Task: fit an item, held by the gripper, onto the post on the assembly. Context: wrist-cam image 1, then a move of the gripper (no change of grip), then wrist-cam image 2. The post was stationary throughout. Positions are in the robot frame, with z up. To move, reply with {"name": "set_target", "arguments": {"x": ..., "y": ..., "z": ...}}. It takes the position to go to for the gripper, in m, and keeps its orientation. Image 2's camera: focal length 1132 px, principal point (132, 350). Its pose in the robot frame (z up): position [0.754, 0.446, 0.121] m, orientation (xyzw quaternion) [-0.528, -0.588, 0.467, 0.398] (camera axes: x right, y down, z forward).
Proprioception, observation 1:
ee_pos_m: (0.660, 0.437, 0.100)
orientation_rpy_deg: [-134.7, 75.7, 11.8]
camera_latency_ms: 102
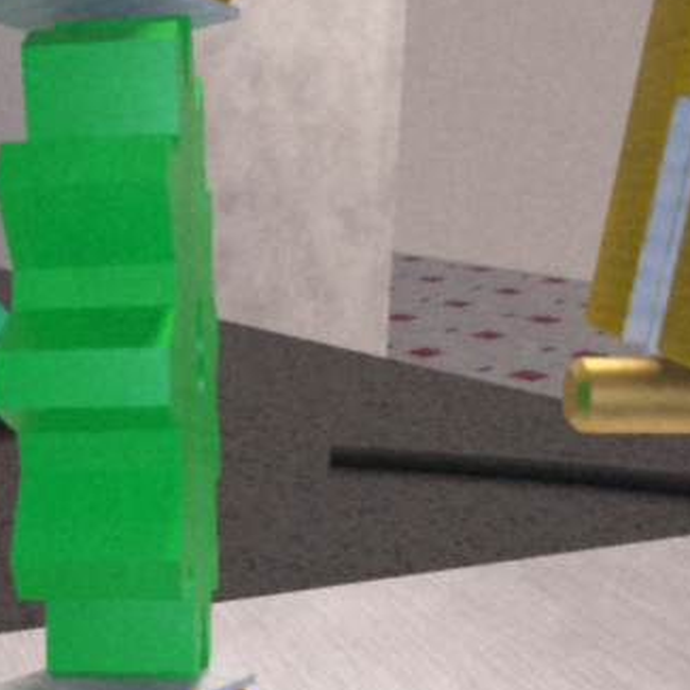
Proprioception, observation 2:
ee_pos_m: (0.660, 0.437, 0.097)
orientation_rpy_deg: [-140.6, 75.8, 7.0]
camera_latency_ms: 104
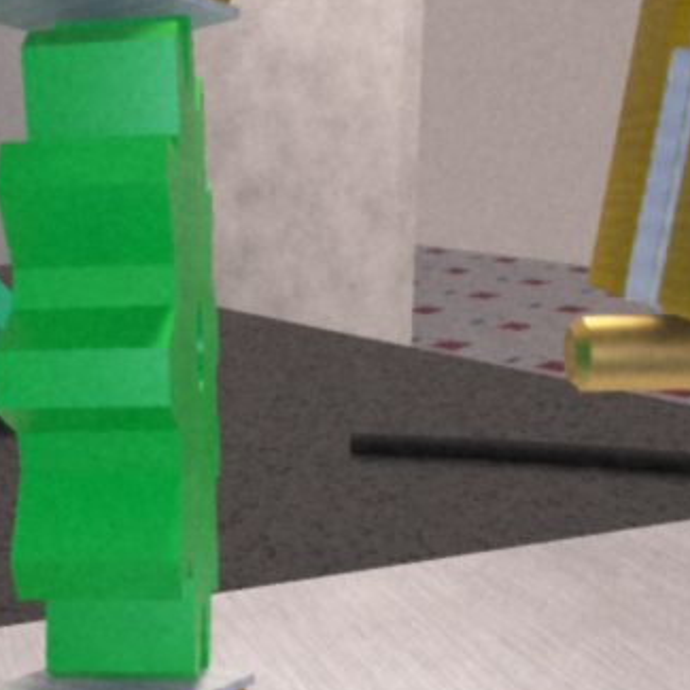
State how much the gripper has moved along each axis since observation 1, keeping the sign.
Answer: (0.000, 0.000, -0.003)
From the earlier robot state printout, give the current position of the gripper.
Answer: (0.660, 0.437, 0.097)
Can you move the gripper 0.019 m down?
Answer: {"name": "set_target", "arguments": {"x": 0.660, "y": 0.437, "z": 0.078}}
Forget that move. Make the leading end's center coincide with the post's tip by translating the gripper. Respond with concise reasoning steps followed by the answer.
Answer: Now at (0.660, 0.437, 0.097)
Move by (0.000, 0.029, 0.000)
x: 0.660 + 0.000 = 0.660
y: 0.437 + 0.029 = 0.466
z: 0.097 + 0.000 = 0.097
Answer: {"name": "set_target", "arguments": {"x": 0.660, "y": 0.466, "z": 0.097}}
